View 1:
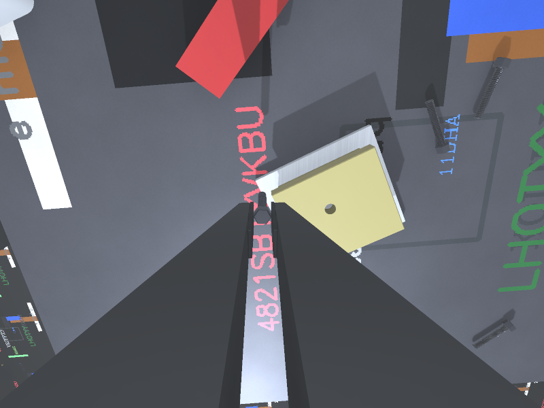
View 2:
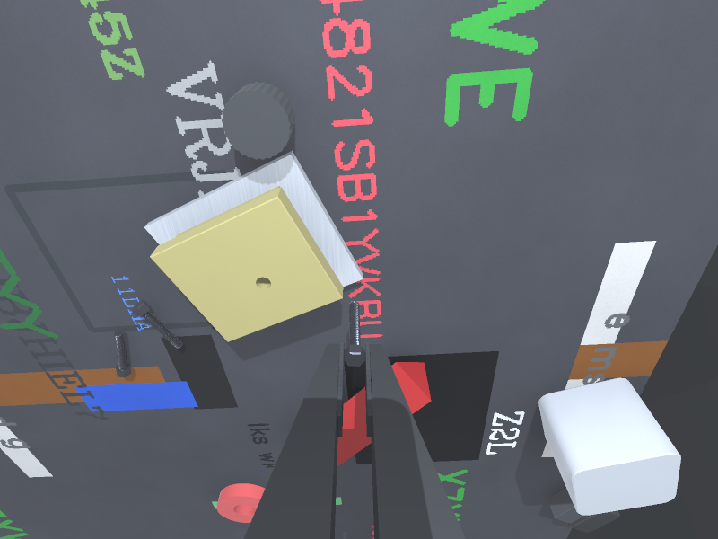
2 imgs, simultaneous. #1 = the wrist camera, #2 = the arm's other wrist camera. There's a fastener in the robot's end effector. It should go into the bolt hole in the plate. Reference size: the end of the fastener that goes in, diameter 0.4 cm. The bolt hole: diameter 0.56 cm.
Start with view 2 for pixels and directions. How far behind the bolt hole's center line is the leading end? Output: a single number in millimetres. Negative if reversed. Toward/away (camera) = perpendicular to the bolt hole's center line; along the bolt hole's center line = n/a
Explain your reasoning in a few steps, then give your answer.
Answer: View 2: leading end at (354, 305), bolt hole at (263, 283)
View 1: leading end at (262, 195), bolt hole at (330, 209)
Let g be the gap along the axis, d the offset away from view 2's camera, and s the offset to the right in view 2
s ≈ 34.6 mm
In view 2 it looks -1.7 mm out along the axis: 0.62 g + 0.77 d - 0.14 s = -1.7
In view 1 it looks -21.8 mm out along the axis: 0.4 g - 0.68 d - 0.62 s = -21.8
Solving: g = 2.6 mm, d = 2.0 mm
Answer: 2.0
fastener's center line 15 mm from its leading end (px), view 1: (262, 205)
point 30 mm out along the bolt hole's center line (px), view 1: (345, 234)
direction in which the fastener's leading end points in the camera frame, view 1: [-0.02, -0.35, 0.94]
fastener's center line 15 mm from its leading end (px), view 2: (354, 332)
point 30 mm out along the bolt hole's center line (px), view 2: (246, 340)
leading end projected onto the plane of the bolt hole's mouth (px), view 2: (354, 301)
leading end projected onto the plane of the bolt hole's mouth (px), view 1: (262, 193)
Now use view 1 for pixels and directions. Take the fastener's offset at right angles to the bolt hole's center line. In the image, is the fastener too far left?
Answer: Yes
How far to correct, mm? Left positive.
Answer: -29.2 mm
